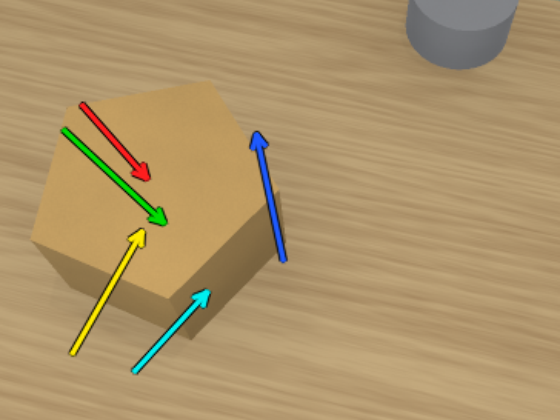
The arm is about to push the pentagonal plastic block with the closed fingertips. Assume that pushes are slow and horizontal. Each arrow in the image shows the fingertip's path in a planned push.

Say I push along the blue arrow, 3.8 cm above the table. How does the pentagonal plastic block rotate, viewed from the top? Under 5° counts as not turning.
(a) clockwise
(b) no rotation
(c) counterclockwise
c
